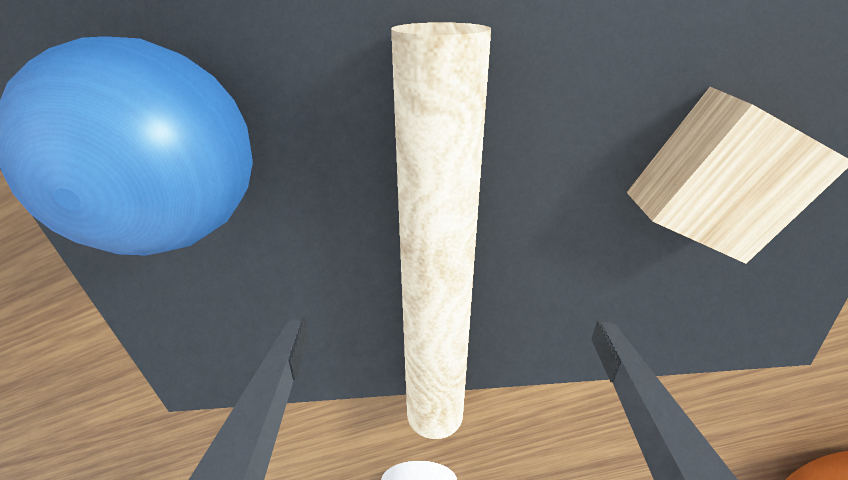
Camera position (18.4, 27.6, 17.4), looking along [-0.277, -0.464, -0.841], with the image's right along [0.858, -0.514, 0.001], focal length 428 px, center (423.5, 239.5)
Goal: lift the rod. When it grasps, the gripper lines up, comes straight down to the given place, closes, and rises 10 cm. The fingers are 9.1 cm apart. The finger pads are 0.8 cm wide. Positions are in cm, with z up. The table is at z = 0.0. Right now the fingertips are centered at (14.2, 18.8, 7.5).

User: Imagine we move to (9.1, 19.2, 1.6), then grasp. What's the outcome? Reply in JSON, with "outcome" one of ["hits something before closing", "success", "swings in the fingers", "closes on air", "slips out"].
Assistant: {"outcome": "hits something before closing"}

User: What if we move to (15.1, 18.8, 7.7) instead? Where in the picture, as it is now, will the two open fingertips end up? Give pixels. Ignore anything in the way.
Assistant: (329, 320) and (624, 323)

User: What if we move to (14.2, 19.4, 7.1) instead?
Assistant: (300, 307) and (584, 310)

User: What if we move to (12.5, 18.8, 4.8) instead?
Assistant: (289, 292) and (526, 294)

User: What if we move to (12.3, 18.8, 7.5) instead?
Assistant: (263, 348) and (539, 350)

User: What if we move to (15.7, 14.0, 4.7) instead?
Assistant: (425, 338) and (644, 340)

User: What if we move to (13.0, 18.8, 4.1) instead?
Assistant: (304, 276) and (536, 278)

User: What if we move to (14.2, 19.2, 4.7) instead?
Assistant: (319, 267) and (565, 269)

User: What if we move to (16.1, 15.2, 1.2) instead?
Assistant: (419, 265) and (613, 266)
